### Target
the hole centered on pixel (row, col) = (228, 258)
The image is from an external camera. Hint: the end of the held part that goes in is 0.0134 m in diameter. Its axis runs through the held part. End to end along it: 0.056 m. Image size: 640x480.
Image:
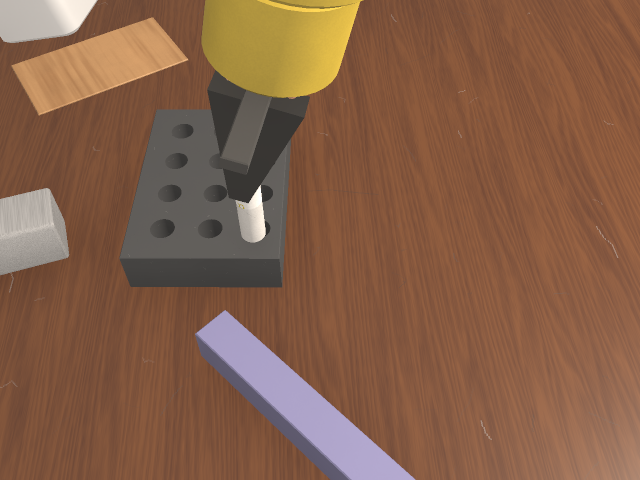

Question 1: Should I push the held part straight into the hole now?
Not yet. Shift the held part 2.8 mm right and 9.1 mm away from the camera. Then push it straight in.
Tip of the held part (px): (253, 233)
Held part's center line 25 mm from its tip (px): (249, 203)
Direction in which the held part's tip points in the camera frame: [0.01, 0.63, 0.78]
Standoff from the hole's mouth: 6.9 mm
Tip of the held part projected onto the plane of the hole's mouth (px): (254, 241)
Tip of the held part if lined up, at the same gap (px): (256, 220)
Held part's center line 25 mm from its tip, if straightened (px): (249, 203)
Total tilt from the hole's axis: 0 deg
